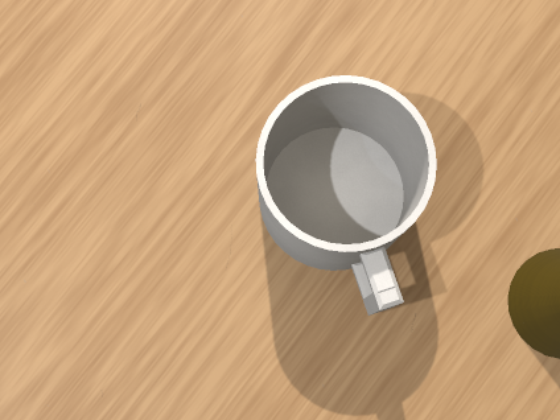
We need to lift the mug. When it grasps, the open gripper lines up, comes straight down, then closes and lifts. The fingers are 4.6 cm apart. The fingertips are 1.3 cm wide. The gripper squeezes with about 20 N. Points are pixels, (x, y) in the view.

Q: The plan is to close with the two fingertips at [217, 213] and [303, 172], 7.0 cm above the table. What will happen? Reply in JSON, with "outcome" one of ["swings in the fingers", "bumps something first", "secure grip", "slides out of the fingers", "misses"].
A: {"outcome": "secure grip"}
